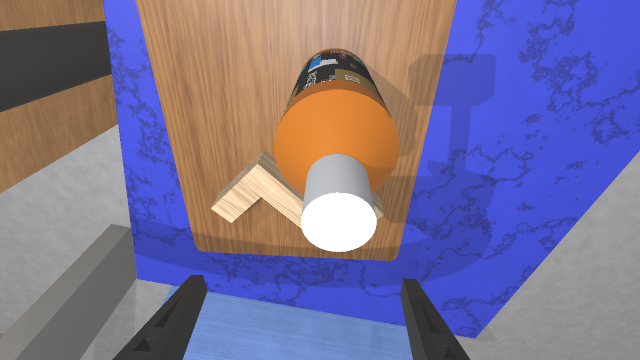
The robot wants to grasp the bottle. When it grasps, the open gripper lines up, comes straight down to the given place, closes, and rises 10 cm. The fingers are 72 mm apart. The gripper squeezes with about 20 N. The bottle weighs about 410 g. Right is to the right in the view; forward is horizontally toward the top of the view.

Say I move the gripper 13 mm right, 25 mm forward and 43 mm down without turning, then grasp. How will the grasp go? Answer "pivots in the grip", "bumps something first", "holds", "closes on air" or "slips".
holds

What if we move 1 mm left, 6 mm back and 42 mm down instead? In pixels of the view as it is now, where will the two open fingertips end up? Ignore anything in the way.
(236, 222) and (380, 224)

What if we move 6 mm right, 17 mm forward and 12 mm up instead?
(200, 277) and (438, 281)

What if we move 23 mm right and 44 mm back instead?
(275, 351) and (439, 355)

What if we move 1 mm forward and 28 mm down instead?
(227, 231) and (389, 233)

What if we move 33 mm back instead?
(220, 334) and (390, 338)

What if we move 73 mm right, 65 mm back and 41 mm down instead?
(373, 303) and (497, 306)
